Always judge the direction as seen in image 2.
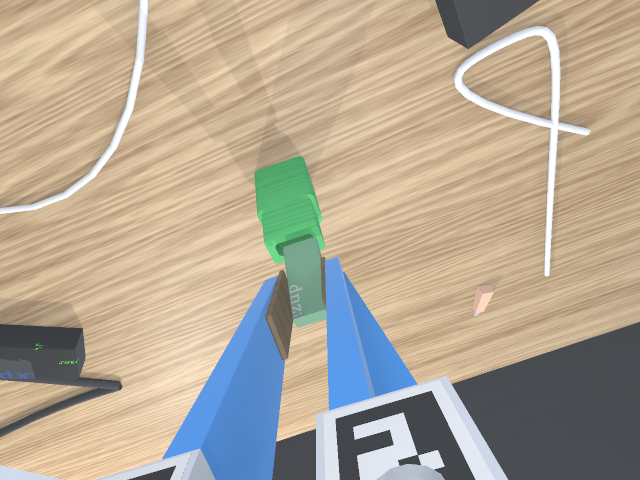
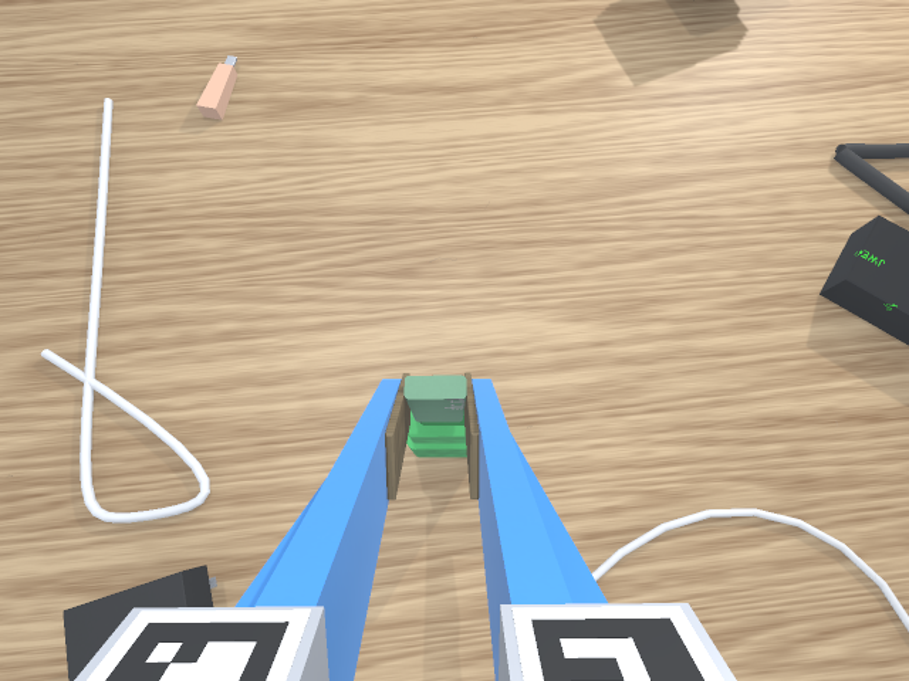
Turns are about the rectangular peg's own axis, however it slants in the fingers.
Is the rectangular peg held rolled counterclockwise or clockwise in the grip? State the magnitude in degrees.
0°
